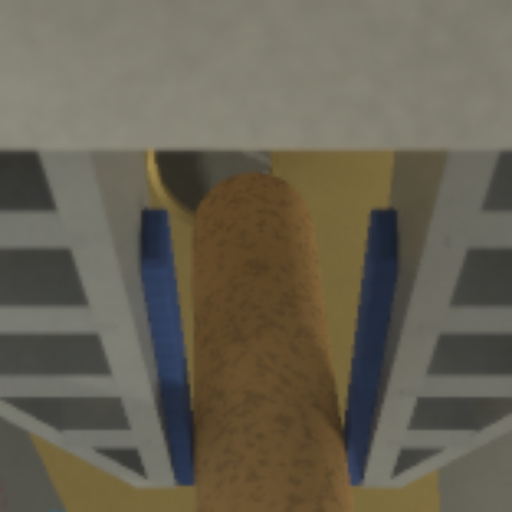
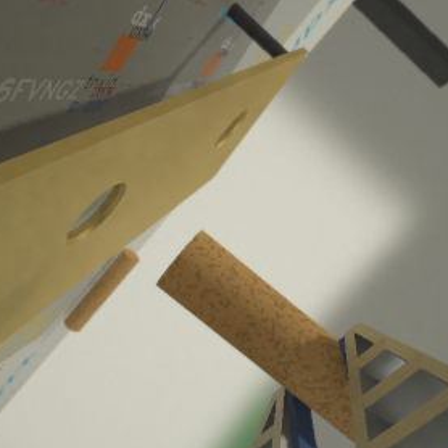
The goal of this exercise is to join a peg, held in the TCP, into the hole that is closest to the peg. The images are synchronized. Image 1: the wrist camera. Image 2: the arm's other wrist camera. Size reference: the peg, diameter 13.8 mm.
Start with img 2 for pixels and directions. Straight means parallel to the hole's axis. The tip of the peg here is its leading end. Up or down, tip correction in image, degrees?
Up 2°
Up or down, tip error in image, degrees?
Down 2°
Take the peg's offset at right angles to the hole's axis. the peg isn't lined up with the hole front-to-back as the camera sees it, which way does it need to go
back, away from the camera
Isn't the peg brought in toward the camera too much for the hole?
Yes
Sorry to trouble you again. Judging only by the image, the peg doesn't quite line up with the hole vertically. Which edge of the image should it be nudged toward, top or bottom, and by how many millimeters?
Bottom, 4 mm
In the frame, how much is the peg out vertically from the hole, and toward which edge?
4 mm, toward the top edge
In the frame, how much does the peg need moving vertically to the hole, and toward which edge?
4 mm, toward the bottom edge
